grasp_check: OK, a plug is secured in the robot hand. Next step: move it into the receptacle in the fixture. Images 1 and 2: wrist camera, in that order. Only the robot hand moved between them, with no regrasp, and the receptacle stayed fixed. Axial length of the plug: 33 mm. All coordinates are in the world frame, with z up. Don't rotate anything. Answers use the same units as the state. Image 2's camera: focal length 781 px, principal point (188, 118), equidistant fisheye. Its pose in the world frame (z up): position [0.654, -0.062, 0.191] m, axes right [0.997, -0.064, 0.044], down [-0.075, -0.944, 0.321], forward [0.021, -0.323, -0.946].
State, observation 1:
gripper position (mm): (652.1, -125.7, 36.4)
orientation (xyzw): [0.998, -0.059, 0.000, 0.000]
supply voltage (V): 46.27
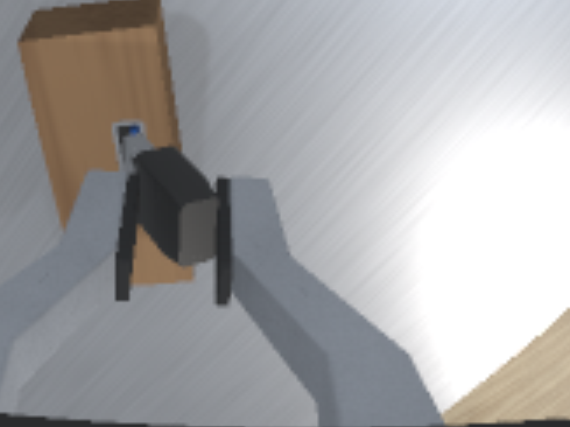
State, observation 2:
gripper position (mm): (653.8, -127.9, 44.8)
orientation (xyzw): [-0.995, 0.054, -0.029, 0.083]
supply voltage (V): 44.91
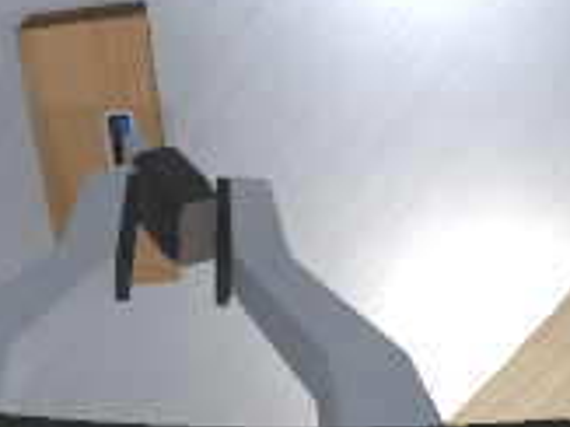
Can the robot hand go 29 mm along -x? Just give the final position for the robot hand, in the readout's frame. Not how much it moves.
(624.8, -127.9, 44.8)

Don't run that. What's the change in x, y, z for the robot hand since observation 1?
(1.7, -2.2, 8.4)
